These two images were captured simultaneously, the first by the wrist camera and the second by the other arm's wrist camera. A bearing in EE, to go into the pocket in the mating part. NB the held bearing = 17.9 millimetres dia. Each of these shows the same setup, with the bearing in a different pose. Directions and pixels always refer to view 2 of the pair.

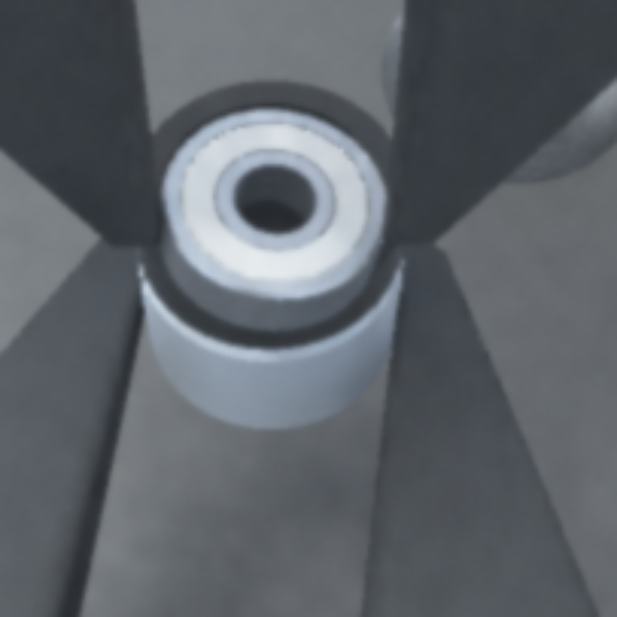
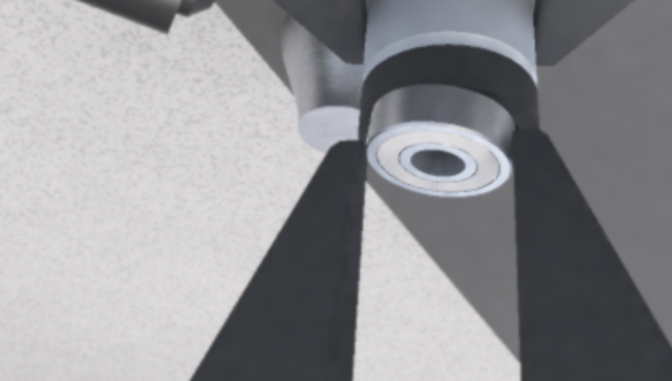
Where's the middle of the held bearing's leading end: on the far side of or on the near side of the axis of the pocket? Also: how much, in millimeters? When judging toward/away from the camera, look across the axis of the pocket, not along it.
near side, 4.9 mm
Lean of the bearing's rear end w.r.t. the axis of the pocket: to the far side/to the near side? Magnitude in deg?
far side, 1 deg
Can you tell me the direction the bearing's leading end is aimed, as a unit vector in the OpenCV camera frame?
[0.14, -0.82, 0.56]

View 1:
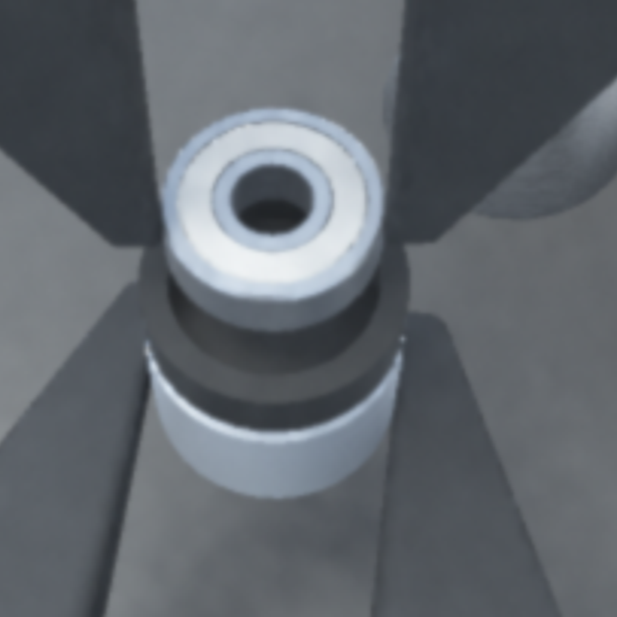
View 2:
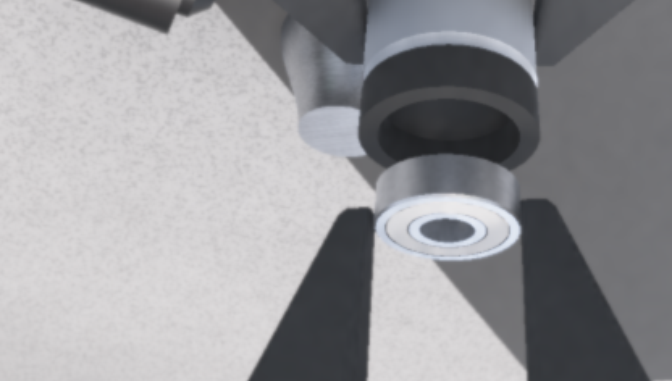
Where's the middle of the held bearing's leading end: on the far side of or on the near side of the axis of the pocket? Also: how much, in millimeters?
0.0 mm
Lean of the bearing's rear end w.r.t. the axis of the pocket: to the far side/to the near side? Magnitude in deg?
0 deg
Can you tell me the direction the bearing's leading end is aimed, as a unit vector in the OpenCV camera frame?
[0.04, -0.81, 0.58]

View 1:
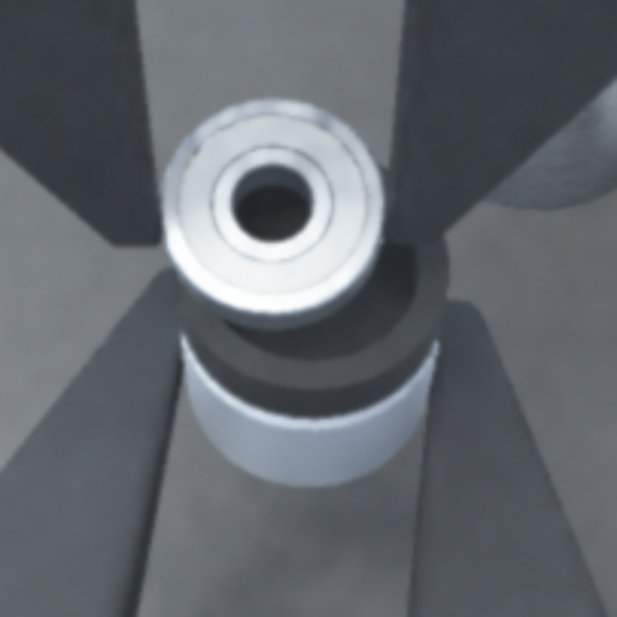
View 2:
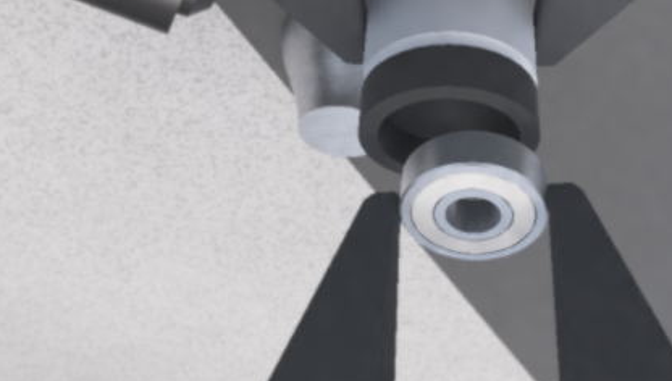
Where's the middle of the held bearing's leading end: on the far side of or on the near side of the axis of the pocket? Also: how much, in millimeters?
near side, 0.2 mm
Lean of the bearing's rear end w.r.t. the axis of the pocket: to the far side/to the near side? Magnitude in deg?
near side, 13 deg
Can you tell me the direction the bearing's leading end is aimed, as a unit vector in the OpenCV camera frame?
[0.08, -0.65, 0.75]
